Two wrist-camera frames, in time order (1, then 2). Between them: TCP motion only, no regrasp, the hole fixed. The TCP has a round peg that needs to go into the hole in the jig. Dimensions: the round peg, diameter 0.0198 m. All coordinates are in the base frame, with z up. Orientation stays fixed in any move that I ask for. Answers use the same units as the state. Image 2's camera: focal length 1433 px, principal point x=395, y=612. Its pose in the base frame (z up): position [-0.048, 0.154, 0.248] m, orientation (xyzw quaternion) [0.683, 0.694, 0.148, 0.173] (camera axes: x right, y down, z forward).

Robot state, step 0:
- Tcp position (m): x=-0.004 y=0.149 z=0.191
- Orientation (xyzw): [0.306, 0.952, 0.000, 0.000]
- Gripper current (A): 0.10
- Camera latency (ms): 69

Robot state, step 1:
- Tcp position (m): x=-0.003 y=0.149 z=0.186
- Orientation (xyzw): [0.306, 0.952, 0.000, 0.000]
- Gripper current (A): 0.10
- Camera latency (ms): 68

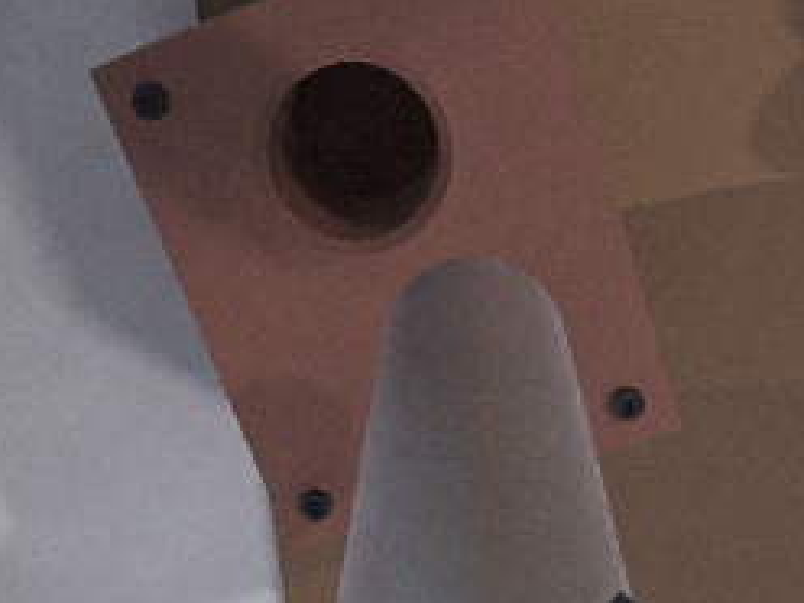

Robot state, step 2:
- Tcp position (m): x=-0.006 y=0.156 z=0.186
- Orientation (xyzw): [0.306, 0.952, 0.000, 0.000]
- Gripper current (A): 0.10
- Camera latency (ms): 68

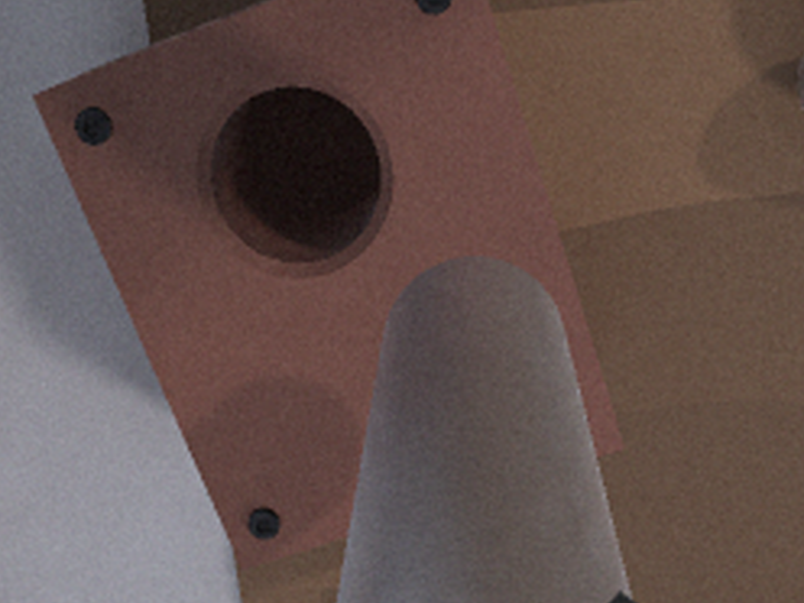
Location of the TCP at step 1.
x=-0.003 y=0.149 z=0.186
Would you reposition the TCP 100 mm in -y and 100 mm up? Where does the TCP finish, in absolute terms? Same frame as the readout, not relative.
x=-0.006 y=0.056 z=0.286
